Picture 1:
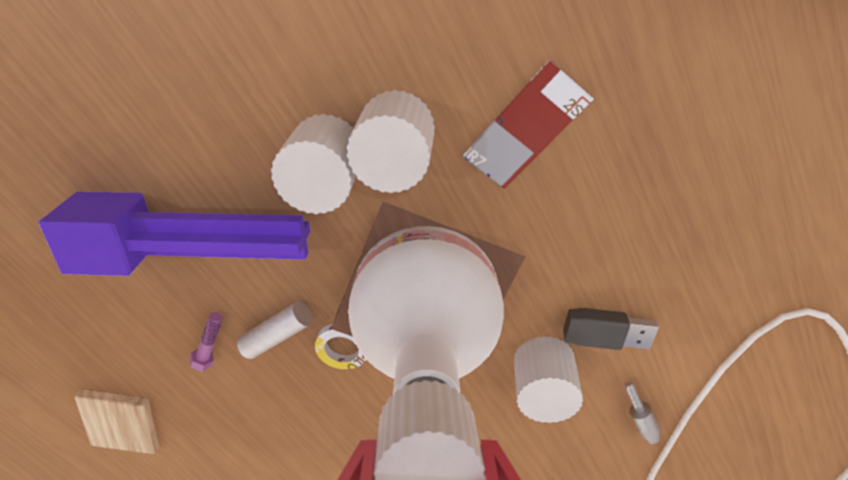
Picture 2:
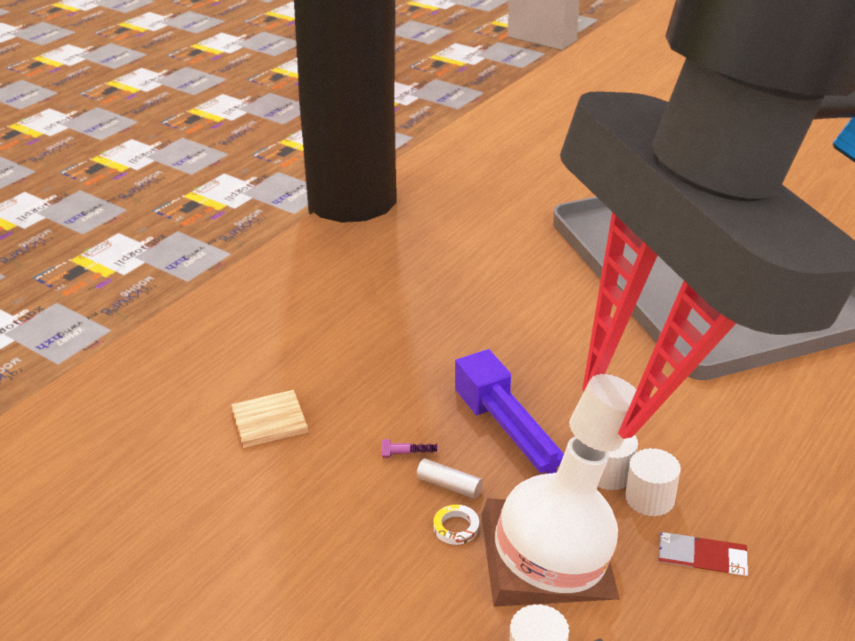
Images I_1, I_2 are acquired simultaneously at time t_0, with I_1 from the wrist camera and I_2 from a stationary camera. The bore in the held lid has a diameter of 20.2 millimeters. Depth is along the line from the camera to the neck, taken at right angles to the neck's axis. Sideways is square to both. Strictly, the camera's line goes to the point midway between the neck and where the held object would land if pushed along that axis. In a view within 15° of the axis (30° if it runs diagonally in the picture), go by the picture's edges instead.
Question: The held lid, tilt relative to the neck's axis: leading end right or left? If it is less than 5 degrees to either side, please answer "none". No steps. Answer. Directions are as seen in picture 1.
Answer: none
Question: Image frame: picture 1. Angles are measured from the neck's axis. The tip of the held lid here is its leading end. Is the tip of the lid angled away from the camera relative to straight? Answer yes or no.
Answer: yes
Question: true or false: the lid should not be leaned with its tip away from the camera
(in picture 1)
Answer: true
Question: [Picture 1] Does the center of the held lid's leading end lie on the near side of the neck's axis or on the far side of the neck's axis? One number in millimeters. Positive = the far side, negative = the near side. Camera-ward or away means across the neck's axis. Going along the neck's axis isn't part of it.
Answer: 0.0
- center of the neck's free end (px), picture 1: (426, 399)
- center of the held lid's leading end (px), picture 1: (426, 423)
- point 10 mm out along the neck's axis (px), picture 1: (426, 422)
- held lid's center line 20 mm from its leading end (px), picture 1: (429, 470)
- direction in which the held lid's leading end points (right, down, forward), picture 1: [-0.02, -0.24, 0.97]
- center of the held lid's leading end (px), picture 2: (595, 432)
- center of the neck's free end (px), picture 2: (588, 449)
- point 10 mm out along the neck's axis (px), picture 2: (595, 433)
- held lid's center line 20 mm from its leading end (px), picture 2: (613, 399)
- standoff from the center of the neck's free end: 10.7 mm
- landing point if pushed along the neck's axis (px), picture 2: (588, 449)
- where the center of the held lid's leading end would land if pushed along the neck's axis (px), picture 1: (426, 399)
